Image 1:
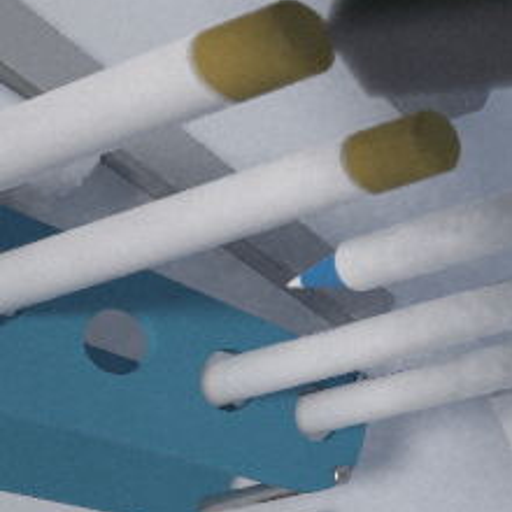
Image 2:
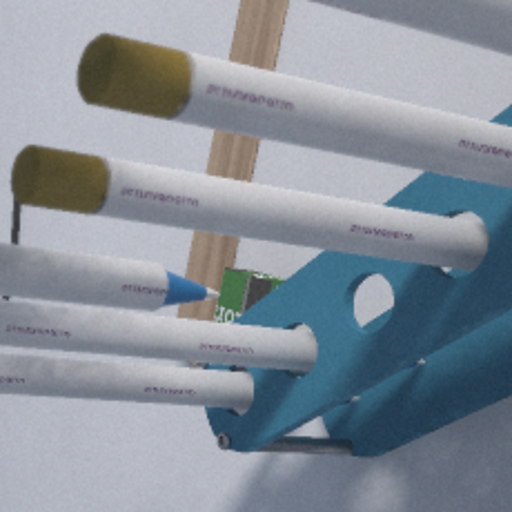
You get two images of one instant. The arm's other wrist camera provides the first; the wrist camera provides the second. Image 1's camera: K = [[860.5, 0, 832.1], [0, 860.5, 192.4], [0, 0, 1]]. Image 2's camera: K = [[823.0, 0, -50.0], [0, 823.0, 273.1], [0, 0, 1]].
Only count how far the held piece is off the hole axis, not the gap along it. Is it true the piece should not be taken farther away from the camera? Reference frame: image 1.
Yes
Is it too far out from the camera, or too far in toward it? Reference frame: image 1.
Too far out from the camera, 2.1 mm.
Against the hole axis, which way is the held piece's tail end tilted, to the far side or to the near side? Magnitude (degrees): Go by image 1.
near side, 0.1°
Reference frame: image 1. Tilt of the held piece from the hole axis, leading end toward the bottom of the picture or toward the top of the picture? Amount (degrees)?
down, 0.1°
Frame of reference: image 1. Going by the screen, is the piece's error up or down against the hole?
The error is up on the screen.
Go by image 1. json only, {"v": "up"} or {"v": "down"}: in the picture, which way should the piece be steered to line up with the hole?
{"v": "down"}
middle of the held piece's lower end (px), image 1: [289, 285]
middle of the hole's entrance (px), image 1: [121, 339]
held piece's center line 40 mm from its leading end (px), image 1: [458, 234]
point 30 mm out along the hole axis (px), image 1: [233, 306]
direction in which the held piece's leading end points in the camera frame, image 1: [-0.94, 0.26, 0.24]
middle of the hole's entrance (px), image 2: [367, 302]
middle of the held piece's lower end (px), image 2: [218, 295]
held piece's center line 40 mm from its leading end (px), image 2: [54, 275]
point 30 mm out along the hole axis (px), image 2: [264, 289]
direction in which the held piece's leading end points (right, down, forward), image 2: [0.94, 0.11, 0.33]
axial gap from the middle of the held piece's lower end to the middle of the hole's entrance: 42.3 mm
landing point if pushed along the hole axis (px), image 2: [367, 312]
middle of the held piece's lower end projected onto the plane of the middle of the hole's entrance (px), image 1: [130, 332]
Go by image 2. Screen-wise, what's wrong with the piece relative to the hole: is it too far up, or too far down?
It's too far down on the screen.
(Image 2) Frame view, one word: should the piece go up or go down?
up
